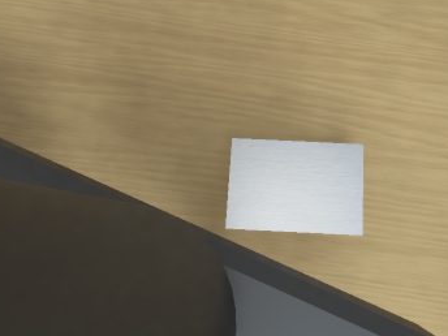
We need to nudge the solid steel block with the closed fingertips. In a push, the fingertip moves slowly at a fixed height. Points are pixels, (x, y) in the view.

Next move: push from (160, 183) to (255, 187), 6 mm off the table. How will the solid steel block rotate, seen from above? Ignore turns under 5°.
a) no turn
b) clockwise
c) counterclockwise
a
